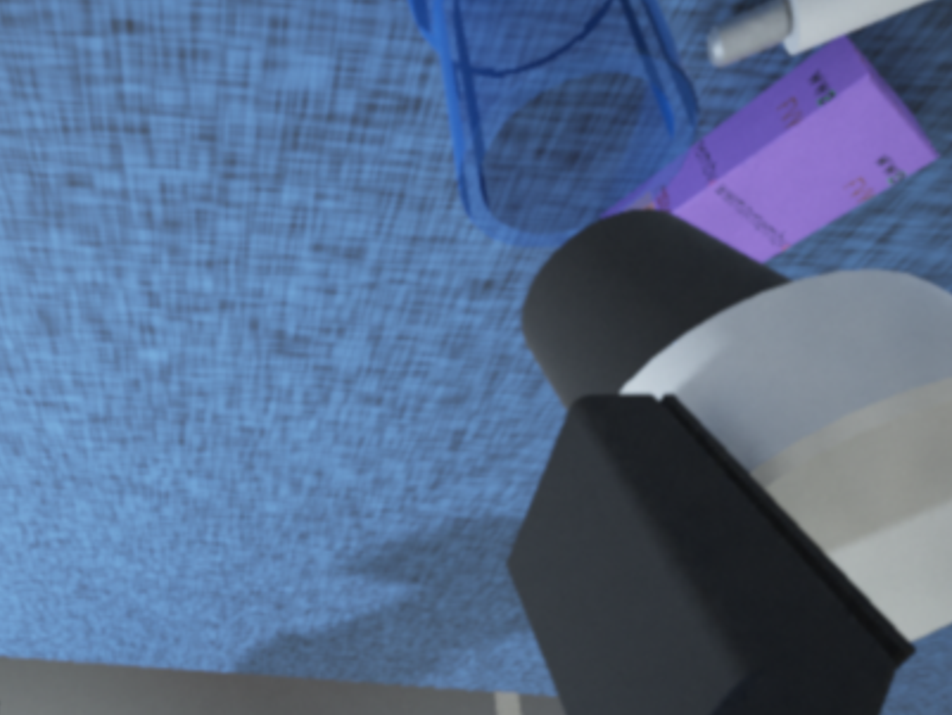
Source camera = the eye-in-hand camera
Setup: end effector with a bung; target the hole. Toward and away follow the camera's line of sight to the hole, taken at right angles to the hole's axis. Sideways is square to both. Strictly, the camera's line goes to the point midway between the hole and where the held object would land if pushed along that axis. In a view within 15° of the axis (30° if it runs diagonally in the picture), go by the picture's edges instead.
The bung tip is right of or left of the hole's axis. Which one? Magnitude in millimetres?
right, 0.1 mm
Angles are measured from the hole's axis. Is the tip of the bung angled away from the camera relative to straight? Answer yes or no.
yes
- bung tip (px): [609, 296]
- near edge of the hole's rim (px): [552, 86]
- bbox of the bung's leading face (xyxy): [522, 208, 701, 371]
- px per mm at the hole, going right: 8.3
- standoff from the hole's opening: 26.3 mm
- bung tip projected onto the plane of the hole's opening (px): [573, 161]
